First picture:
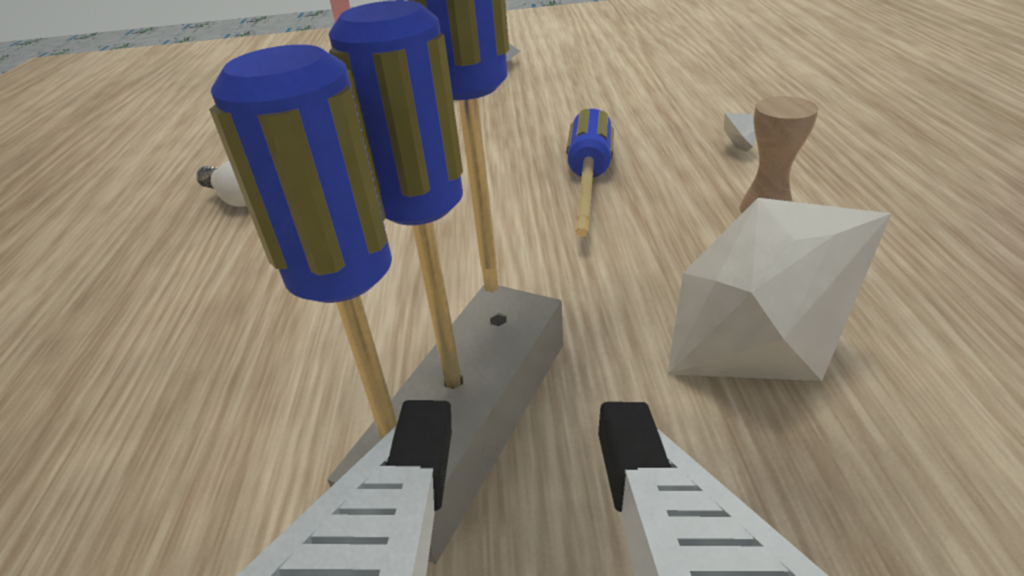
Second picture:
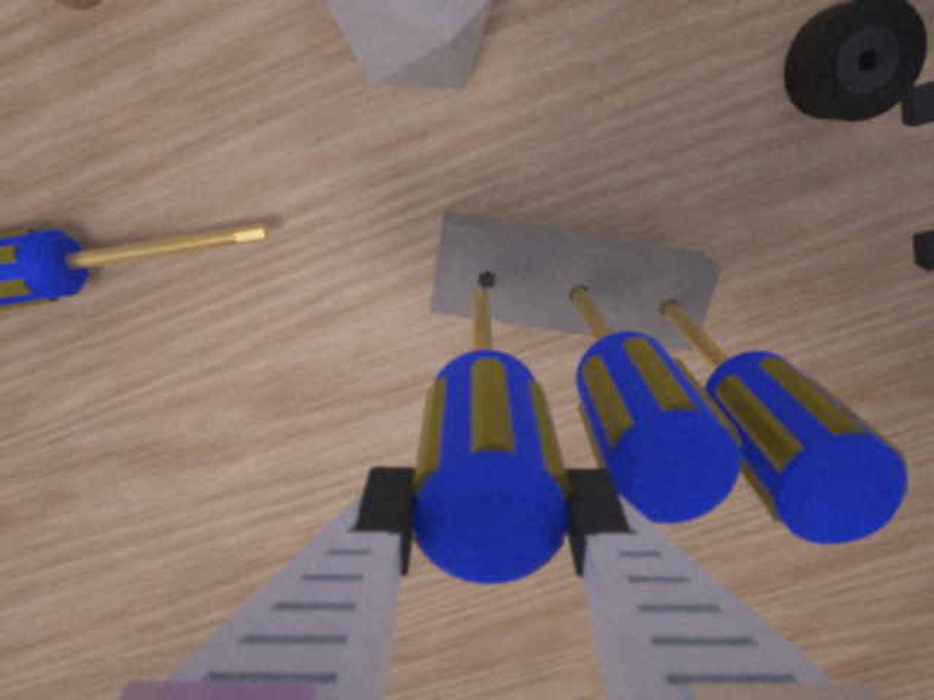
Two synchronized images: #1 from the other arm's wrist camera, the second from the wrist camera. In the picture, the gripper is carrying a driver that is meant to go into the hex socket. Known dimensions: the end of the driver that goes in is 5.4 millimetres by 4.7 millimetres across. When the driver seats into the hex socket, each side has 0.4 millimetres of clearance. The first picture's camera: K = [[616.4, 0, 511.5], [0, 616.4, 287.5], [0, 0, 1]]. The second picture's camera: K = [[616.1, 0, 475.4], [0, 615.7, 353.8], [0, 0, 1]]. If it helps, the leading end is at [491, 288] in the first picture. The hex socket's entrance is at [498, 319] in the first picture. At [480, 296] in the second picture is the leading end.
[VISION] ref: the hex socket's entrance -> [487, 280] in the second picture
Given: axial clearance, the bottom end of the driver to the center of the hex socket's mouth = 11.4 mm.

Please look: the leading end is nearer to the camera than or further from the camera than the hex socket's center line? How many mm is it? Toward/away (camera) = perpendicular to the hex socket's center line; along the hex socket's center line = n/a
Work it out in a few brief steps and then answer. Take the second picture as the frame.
The second picture: leading end at [480, 296], hex socket at [487, 280]
The first picture: leading end at [491, 288], hex socket at [498, 319]
Let g be the gap along the axis, d the offset away from the second picture's camera, and s the offset to the right in the second picture
s ≈ -2.6 mm
In the second picture it looks 4.8 mm out along the axis: 0.28 g + 0.96 d + 0.02 s = 4.8
In the first picture it looks 10.6 mm out along the axis: 0.76 g + 0.2 d - 0.61 s = 10.6
Solving: g = 11.4 mm, d = 1.7 mm
=> Further, 1.7 mm

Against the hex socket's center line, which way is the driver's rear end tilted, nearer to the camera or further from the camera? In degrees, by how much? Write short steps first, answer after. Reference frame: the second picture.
If it were straight, the driver would be seen about 17° from end-on
It's seen about 17° from end-on
Its rear end leans 17 - 17 = 0°
=> 0°

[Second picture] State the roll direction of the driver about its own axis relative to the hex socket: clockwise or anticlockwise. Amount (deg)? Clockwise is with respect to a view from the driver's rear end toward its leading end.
Clockwise, 1°
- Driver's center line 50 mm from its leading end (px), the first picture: [474, 150]
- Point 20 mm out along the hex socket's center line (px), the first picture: [492, 272]
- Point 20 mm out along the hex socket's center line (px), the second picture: [488, 298]
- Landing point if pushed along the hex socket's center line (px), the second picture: [479, 286]
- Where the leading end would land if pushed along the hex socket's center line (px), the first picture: [494, 314]

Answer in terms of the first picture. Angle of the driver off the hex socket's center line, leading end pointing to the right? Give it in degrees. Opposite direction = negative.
0
